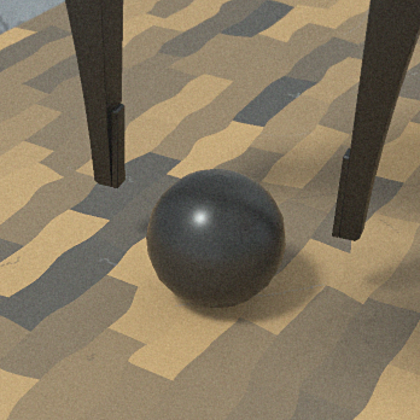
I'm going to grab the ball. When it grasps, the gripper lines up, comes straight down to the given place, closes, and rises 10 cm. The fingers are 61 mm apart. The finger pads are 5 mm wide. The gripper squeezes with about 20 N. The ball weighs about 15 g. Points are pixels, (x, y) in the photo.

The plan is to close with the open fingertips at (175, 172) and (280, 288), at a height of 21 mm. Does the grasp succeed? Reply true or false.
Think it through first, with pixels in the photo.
Way in: clear.
The fingers overlap it by 16 mm from their tips.
Width at the pads: 35 mm
Once gripped, the pads press on it about 10° from head-on.
Weight: about 15 g
Center of mass: (215, 238), 3 mm horizontally from the middle of where it's gripped
The pads can hold that.
Answer: true
